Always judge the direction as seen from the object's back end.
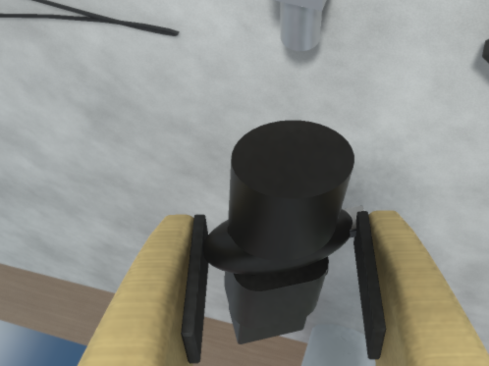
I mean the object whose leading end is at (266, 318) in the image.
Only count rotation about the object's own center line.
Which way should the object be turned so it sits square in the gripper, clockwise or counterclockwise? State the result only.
Clockwise
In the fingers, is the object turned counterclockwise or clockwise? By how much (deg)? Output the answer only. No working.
15° counterclockwise
